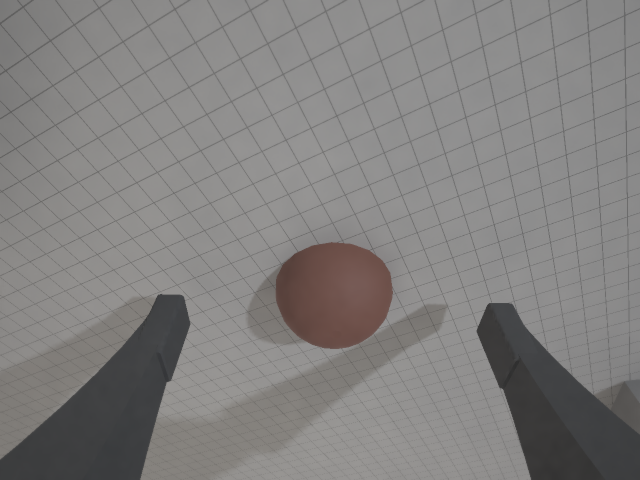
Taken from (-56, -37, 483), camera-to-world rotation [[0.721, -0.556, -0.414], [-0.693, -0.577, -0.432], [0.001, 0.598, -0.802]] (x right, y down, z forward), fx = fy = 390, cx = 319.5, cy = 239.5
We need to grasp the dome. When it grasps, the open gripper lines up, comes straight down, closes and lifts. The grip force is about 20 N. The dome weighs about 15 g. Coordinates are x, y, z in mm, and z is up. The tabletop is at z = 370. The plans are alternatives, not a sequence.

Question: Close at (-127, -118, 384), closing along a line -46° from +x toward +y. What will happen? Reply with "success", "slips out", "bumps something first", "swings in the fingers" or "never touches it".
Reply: slips out

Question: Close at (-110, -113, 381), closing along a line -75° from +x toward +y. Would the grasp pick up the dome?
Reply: No.

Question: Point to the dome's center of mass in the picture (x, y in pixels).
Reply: (334, 304)
